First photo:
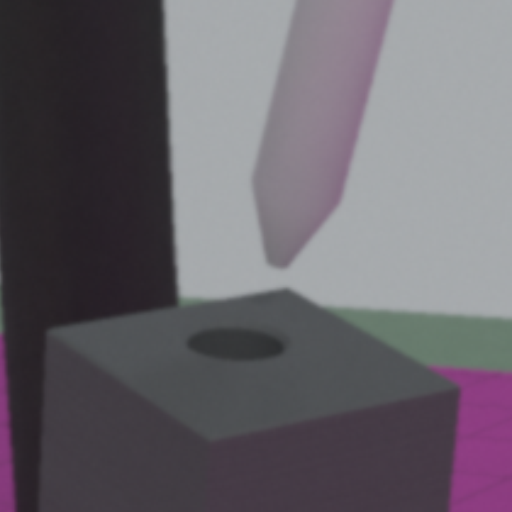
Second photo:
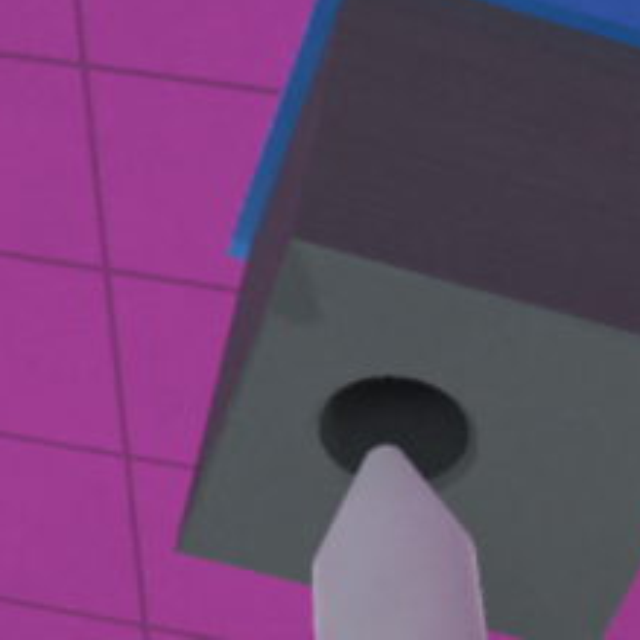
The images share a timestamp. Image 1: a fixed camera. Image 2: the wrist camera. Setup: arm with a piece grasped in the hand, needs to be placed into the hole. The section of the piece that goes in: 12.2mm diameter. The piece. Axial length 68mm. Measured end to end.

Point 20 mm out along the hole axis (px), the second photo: (363, 635)
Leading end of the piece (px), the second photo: (384, 459)
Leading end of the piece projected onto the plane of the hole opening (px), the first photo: (272, 327)
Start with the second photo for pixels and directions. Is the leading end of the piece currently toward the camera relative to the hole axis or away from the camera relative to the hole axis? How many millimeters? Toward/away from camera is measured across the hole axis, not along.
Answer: Toward, 7 mm
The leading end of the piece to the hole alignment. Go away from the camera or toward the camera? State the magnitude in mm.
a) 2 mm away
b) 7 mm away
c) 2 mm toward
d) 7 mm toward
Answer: b
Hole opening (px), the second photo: (392, 439)
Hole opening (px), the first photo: (236, 339)
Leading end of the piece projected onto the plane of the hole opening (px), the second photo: (396, 377)
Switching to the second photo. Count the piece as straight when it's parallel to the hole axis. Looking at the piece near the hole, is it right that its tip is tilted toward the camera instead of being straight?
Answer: No
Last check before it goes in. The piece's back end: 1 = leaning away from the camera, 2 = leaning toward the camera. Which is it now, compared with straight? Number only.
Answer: 2
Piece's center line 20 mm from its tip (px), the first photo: (312, 127)
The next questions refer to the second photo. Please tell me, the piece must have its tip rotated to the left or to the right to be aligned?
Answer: To the right.
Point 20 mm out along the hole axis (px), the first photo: (245, 195)
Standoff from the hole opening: 9 mm
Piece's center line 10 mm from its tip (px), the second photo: (393, 556)
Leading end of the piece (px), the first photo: (277, 263)
